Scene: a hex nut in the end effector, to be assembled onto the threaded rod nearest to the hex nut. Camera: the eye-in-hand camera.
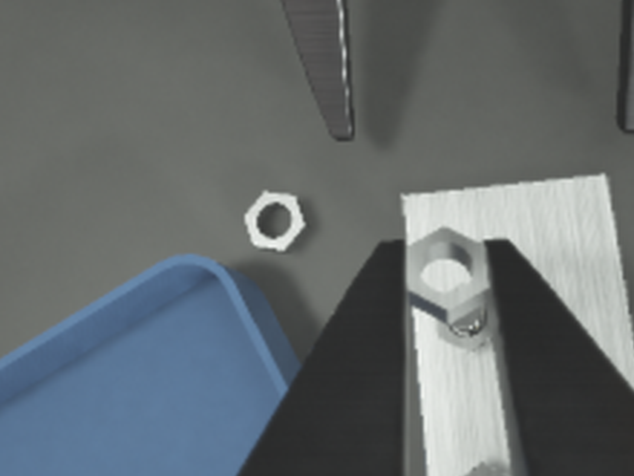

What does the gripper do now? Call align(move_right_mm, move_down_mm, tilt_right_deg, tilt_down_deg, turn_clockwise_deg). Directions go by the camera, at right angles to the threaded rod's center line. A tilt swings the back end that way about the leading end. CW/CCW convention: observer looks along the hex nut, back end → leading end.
align(2.3, 2.7, -5, 15, 0)
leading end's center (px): x=445, y=283
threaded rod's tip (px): x=462, y=309
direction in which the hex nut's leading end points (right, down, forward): [0.08, 0.54, 0.84]
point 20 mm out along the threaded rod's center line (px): x=458, y=300
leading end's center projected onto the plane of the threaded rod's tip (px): x=452, y=298
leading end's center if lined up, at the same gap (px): x=457, y=295
